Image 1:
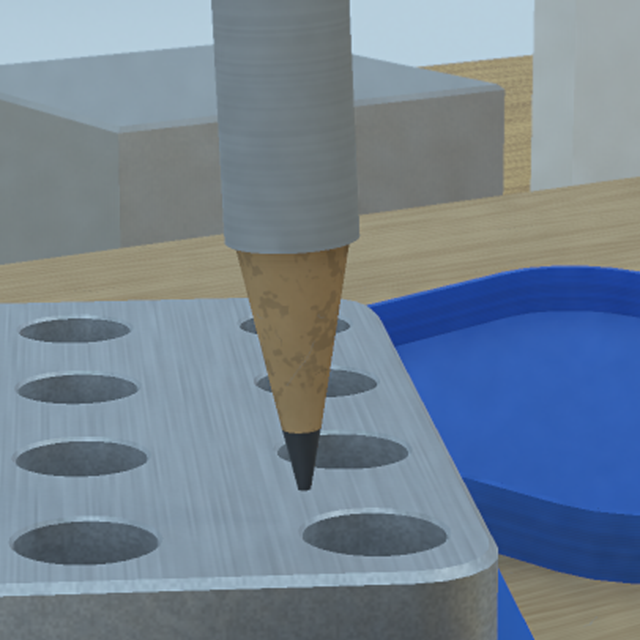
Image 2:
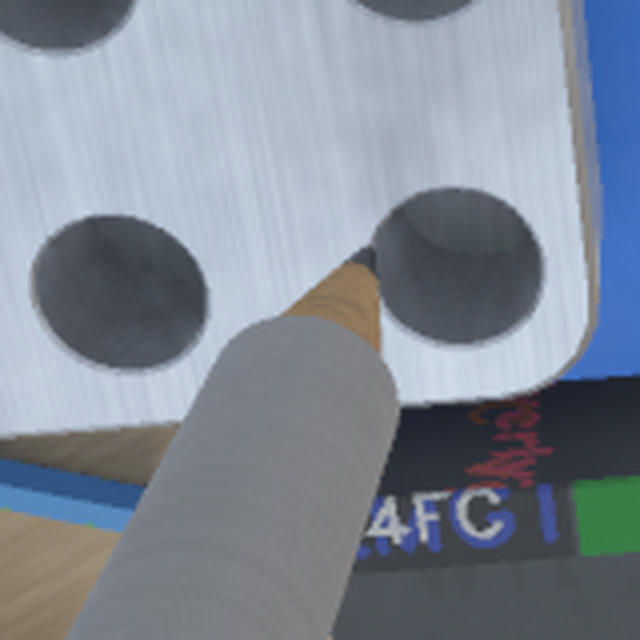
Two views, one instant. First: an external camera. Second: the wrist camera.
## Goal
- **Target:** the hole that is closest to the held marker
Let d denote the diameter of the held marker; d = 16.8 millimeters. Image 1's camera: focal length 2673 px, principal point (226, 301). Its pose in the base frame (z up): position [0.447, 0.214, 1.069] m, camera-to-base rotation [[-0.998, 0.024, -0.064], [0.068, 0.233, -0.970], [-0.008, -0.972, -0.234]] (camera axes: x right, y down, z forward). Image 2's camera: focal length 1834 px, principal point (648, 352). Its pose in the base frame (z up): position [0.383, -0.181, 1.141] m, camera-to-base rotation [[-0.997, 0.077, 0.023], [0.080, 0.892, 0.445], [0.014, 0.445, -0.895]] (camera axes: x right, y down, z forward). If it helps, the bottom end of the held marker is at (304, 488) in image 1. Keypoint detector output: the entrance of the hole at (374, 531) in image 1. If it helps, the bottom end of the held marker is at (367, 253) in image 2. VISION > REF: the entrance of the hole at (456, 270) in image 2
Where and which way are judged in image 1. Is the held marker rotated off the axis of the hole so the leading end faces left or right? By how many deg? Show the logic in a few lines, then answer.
Leading end at (304, 488)
50 mm back along its center line: (285, 98)
If it were straight, that would be at (304, 97)
The difference has a component of 18.9 px left
At about 8.19 px/mm, that's 18.9 / 8.19 = 2.3 mm
Its tail end leans asin(2.3 / 50) = 3° that way, so its leading end points right
Final answer: 3 degrees right
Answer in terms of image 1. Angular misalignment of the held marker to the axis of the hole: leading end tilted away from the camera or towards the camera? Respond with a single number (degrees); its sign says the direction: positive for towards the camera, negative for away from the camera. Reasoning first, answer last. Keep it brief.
Leading end at (304, 488)
50 mm back along its center line: (285, 98)
If it were straight, that would be at (304, 97)
The difference has a component of 0.2 px towards the camera
At about 1.32 px/mm, that's 0.2 / 1.32 = 0.2 mm
Its tail end leans asin(0.2 / 50) = 0° that way
Final answer: 0
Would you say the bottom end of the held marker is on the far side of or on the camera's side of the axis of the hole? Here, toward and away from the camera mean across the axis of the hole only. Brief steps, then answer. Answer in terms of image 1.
Image 1: leading end at (304, 488), hole at (374, 531)
Image 2: leading end at (367, 253), hole at (456, 270)
Let g be the gap along the axis, d the offset away from image 1's camera, and s the offset to the right in image 1
s ≈ -8.8 mm
In image 1 it looks 5.3 mm out along the axis: 0.95 g + 0.32 d = 5.3
In image 2 it looks 0.1 mm out along the axis: 0.41 g - 0.89 d - 0.18 s = 0.1
Solving: g = 4.3 mm, d = 3.7 mm
Final answer: Far side
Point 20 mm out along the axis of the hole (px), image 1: (375, 377)
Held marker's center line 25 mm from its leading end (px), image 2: (320, 362)
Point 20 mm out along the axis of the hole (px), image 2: (440, 353)
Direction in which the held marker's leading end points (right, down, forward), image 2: [0.03, -0.45, 0.89]
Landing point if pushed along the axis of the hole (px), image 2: (372, 236)
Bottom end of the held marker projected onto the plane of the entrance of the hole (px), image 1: (304, 522)
